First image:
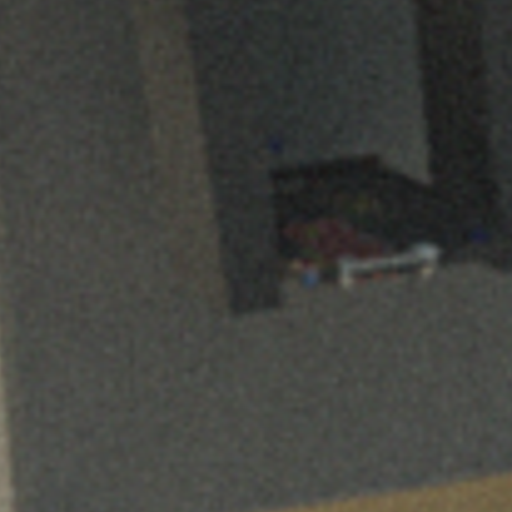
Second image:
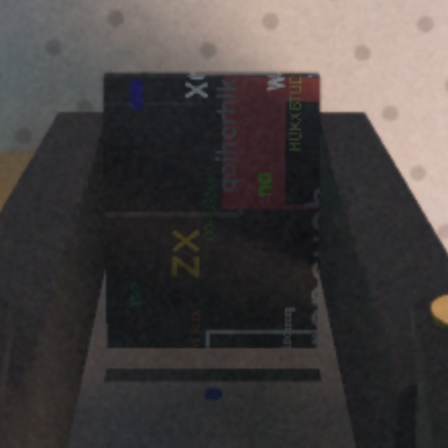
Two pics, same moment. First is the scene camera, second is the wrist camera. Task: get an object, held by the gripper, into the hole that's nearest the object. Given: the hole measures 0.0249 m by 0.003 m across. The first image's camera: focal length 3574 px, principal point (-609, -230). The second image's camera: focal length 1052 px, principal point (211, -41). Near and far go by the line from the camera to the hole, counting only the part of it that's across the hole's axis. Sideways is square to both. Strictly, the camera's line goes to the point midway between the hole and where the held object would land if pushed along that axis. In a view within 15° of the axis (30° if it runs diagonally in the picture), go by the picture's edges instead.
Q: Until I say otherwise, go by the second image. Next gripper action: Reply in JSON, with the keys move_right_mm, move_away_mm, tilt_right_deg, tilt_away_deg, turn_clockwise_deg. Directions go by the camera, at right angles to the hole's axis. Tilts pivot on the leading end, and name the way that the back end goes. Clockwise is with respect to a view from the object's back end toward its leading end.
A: {"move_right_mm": 0.1, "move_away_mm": -0.2, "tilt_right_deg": 0, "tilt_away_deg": 0, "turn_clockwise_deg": 0}

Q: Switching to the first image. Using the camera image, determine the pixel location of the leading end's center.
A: (291, 190)

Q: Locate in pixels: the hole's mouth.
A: (277, 181)

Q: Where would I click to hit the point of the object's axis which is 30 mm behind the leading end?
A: (405, 257)

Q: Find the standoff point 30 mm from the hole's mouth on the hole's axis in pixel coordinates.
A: (389, 248)

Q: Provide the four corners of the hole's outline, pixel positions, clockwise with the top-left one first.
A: (170, 184), (381, 153), (383, 179), (172, 211)

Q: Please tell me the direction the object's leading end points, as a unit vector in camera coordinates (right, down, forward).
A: [-0.14, -0.11, 0.98]

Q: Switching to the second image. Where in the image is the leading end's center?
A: (211, 344)

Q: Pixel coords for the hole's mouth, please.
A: (213, 374)

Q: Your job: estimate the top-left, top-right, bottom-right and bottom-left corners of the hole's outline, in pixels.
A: (106, 368), (319, 368), (322, 382), (103, 382)

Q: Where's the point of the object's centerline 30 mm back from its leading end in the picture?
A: (211, 91)

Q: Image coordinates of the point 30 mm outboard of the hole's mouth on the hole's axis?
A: (213, 123)

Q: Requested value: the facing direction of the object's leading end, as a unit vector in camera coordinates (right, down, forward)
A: [0.00, 0.99, 0.14]

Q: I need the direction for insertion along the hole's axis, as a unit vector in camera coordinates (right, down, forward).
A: [0.00, 0.99, 0.14]

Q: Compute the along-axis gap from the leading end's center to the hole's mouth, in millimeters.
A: 4 mm

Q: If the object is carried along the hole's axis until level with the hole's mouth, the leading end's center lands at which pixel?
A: (211, 374)

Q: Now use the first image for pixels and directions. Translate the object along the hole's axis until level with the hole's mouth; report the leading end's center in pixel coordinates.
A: (278, 183)
